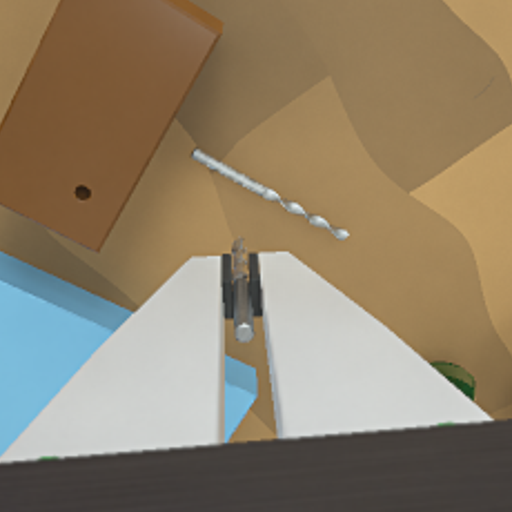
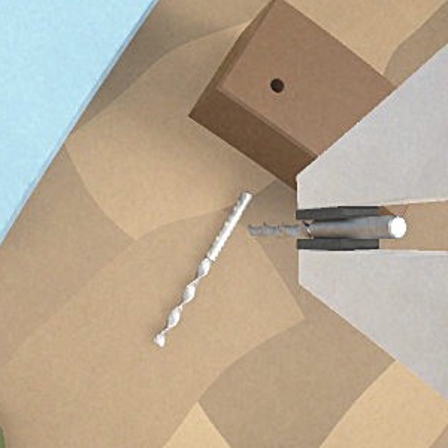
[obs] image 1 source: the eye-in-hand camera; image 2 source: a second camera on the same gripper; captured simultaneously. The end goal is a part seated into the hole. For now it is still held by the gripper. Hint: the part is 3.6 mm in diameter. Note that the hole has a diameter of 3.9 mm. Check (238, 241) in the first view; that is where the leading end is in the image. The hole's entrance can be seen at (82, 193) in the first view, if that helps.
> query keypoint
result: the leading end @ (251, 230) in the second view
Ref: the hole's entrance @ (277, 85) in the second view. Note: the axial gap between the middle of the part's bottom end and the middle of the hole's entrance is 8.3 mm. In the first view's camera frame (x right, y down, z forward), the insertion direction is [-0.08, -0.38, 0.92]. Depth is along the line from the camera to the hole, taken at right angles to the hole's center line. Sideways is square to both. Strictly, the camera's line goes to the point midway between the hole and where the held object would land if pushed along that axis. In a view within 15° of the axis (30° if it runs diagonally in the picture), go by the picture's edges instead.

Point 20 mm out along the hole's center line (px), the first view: (65, 220)
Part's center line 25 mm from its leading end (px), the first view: (240, 276)
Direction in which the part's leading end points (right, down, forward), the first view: [-0.09, -0.31, 0.95]
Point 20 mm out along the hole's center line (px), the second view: (309, 62)
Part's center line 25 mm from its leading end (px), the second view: (302, 229)
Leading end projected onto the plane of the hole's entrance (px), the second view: (240, 231)
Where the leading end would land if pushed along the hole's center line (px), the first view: (238, 230)

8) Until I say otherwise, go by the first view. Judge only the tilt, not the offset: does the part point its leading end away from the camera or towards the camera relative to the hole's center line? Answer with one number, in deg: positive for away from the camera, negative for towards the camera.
+4
